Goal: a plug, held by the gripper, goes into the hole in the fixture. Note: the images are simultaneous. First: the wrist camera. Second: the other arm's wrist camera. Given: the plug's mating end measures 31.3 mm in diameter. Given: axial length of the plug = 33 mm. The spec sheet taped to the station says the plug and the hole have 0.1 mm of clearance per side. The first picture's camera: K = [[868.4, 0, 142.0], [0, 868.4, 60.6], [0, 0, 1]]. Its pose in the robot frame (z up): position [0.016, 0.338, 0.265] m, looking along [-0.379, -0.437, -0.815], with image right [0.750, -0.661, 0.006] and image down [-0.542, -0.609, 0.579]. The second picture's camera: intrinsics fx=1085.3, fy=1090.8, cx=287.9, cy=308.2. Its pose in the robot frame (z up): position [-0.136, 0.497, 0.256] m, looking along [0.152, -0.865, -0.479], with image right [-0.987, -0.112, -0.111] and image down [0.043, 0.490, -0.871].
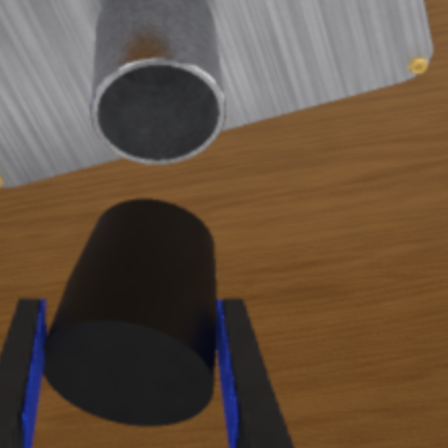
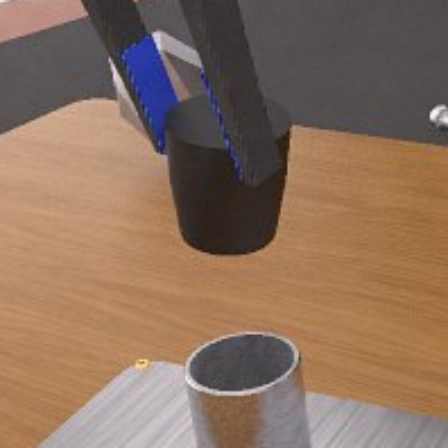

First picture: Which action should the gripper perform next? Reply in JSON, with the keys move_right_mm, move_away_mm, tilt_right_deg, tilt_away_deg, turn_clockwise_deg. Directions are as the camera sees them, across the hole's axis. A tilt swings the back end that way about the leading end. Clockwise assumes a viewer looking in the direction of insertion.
{"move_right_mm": 1.8, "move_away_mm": -1.0, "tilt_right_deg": 10, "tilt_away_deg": -1, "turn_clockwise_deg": 0}
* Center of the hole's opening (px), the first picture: [158, 114]
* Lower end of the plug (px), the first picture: [154, 242]
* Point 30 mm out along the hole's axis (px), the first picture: [161, 197]
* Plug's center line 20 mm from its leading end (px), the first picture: [138, 318]
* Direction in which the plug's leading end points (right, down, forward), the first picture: [0.17, -0.59, 0.79]
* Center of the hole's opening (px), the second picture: [241, 361]
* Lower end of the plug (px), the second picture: [228, 230]
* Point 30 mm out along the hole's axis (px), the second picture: [227, 271]
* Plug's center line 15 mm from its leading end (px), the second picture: [228, 182]
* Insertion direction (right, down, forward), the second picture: [0.11, 0.87, 0.48]
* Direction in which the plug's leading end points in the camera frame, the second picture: [-0.03, 0.82, 0.58]
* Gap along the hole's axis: 42.7 mm
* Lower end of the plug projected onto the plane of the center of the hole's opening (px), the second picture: [248, 362]
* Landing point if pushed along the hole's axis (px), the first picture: [151, 117]
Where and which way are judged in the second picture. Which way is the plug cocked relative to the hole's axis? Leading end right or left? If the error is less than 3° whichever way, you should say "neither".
Left
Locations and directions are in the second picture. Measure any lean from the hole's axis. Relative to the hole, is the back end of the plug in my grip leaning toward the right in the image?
Yes
